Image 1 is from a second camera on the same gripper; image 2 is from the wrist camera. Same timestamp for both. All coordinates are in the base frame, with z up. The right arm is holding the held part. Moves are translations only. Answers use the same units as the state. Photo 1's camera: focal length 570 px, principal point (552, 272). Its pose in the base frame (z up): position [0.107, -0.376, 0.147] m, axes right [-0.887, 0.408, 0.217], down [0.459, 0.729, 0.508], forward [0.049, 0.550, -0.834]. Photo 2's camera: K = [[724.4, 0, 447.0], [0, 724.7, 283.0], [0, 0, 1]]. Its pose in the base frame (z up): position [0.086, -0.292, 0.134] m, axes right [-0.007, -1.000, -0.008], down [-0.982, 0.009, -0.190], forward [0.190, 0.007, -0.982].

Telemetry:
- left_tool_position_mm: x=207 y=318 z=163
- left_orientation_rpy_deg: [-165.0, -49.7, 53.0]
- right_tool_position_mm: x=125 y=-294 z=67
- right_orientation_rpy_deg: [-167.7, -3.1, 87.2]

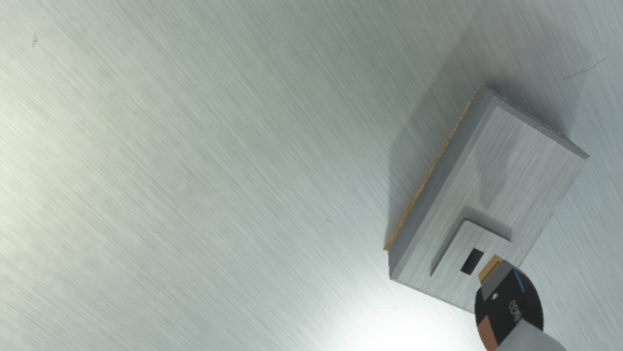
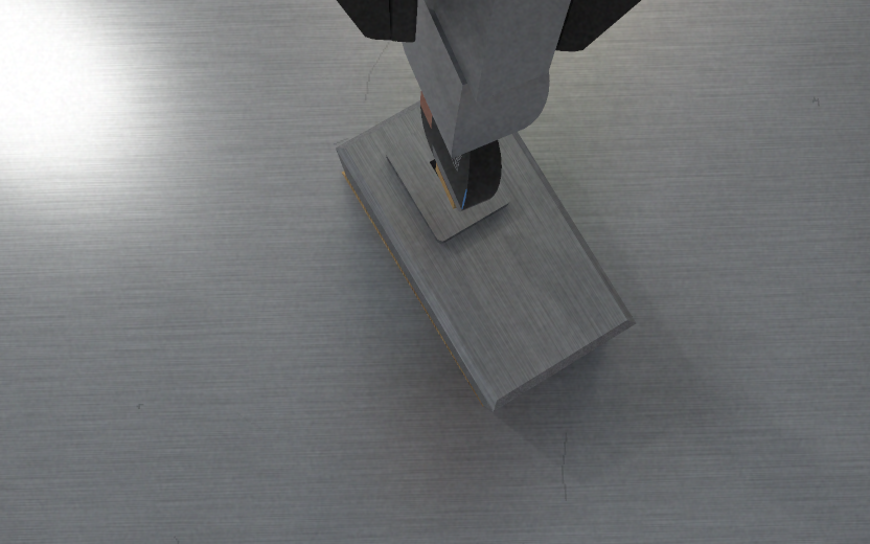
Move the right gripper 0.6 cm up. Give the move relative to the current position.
x=0 y=0 z=6
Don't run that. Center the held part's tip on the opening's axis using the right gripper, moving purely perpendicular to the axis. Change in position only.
x=5 y=0 z=0
